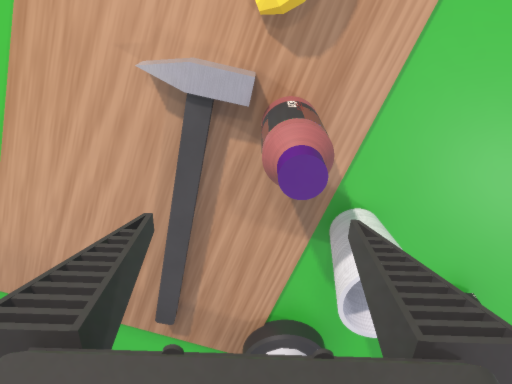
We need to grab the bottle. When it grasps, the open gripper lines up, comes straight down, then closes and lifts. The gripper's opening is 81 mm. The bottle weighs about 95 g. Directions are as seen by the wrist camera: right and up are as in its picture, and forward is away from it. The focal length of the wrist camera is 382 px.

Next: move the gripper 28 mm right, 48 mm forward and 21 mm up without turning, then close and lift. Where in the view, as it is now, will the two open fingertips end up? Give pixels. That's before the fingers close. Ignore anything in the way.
(229, 176) and (379, 181)

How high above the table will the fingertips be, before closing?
105 mm

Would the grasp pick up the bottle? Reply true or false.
false
